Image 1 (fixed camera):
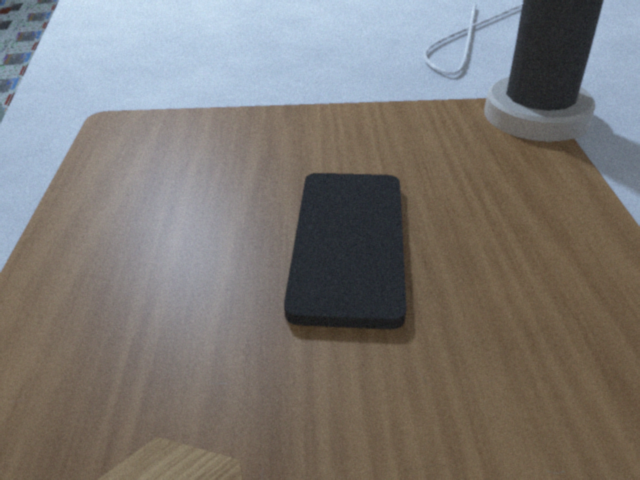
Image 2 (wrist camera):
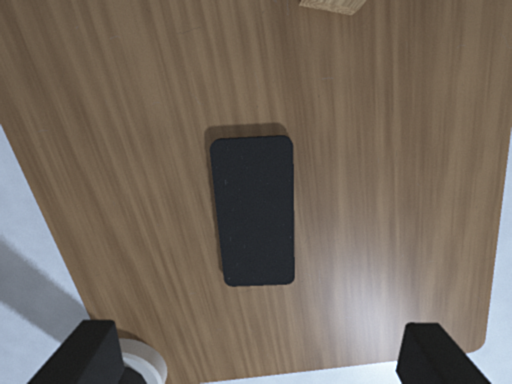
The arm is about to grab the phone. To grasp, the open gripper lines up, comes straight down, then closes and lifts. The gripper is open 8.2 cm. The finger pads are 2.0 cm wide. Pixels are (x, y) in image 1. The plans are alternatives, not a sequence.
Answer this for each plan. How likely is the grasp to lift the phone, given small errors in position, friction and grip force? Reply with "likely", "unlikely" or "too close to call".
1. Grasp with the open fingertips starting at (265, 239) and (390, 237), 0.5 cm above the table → unlikely
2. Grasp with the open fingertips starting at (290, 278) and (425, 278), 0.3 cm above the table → too close to call
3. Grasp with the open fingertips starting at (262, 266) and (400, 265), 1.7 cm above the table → unlikely
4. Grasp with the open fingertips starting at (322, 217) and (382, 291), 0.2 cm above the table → unlikely
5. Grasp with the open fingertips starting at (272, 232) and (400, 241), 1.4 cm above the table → unlikely
